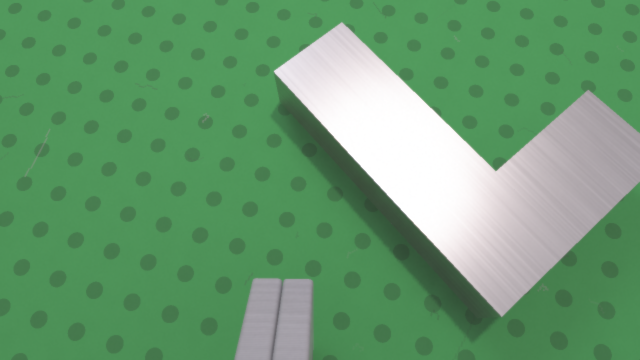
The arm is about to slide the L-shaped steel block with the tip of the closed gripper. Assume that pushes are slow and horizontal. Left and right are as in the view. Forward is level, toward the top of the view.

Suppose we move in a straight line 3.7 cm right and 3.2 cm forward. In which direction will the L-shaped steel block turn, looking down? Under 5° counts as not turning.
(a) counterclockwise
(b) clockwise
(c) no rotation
c

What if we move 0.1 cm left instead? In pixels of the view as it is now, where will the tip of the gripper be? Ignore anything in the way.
(279, 310)

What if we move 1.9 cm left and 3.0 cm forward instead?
(213, 189)
